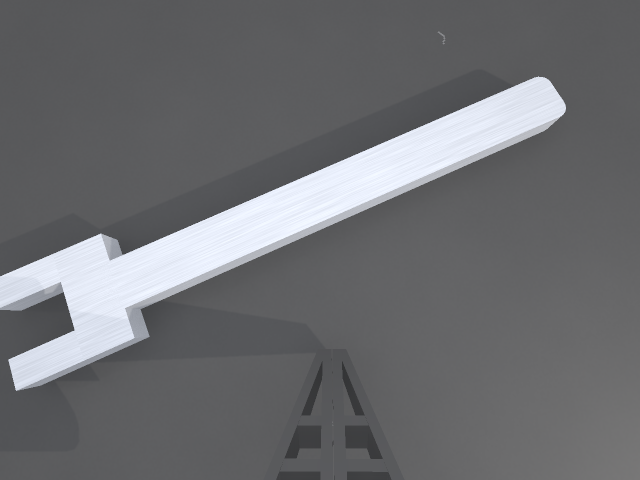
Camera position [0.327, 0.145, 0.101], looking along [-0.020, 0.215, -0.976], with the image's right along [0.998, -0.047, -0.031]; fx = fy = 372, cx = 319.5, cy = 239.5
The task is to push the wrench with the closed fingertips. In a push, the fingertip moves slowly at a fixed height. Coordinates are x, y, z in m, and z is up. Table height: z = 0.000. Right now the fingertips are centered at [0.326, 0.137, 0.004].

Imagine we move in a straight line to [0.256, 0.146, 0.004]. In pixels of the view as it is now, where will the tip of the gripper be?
[58, 333]

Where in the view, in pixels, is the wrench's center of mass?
[269, 222]

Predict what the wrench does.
It slides, and turns clockwise by about 10° (seen from above).
